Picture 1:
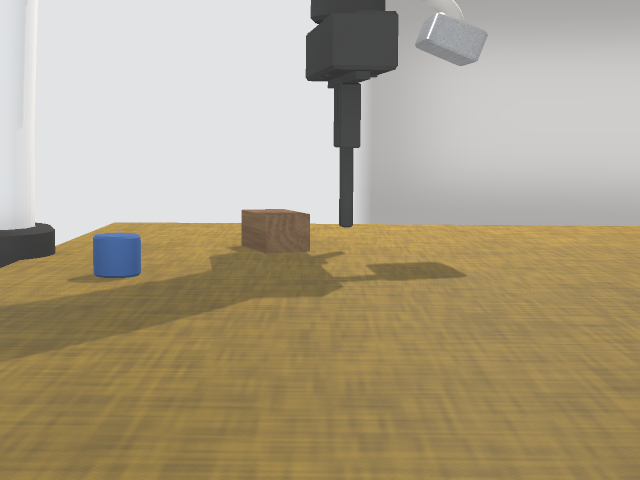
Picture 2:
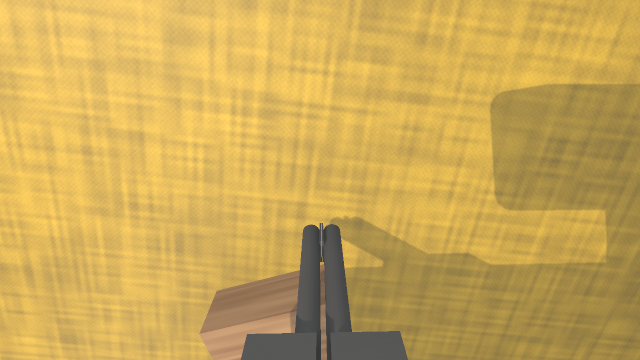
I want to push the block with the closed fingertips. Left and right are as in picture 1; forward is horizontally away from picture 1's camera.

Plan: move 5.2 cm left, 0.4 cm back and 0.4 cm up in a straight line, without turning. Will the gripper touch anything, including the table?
Yes
